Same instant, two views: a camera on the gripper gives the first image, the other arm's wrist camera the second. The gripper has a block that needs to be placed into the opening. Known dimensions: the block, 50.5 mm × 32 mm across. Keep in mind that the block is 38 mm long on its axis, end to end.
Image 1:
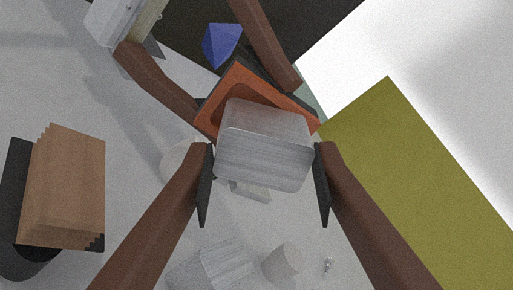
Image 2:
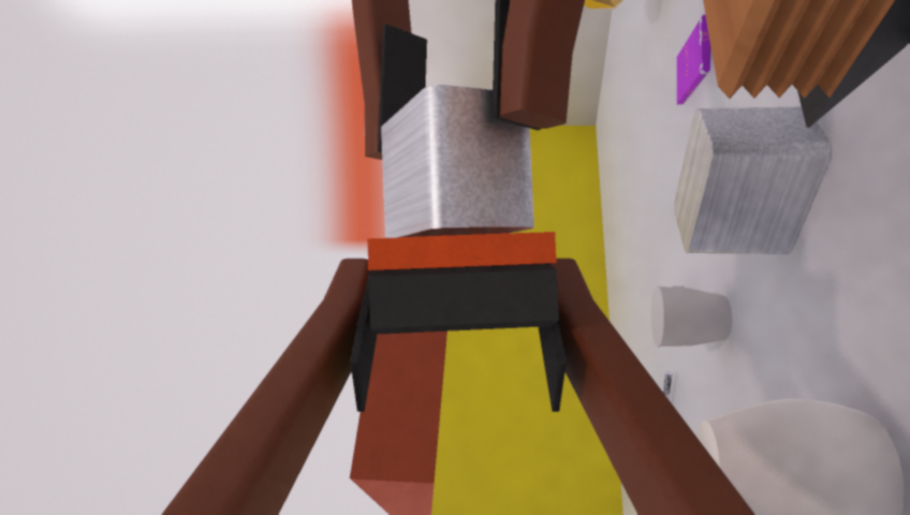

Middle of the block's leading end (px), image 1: (261, 128)
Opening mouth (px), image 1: (257, 124)
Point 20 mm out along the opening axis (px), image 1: (256, 140)
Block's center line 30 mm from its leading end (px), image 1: (262, 154)
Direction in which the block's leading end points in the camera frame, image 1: [-0.02, -0.51, 0.86]
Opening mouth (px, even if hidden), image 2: (455, 240)
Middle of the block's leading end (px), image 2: (454, 235)
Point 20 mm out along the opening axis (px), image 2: (452, 175)
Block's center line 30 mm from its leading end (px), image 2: (450, 139)
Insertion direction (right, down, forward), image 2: [0.04, 1.00, -0.02]
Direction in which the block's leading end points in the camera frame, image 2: [0.04, 1.00, -0.04]
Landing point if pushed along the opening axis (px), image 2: (454, 241)
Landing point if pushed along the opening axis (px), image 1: (261, 127)
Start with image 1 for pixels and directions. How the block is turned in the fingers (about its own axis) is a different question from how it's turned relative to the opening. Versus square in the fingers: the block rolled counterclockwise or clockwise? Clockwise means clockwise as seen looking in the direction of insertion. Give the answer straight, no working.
Clockwise
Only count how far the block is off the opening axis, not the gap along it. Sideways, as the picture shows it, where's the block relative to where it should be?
Too far right
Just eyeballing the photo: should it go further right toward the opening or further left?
It should go further left.
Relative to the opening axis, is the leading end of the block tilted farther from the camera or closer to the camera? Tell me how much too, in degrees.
Closer, 1 degree
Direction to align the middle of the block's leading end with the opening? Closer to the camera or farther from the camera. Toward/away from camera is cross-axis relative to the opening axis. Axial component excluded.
Closer
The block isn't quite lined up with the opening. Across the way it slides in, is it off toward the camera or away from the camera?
away
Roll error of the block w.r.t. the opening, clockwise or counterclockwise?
Counterclockwise
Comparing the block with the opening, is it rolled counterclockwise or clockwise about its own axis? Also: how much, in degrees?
Counterclockwise, 20 degrees
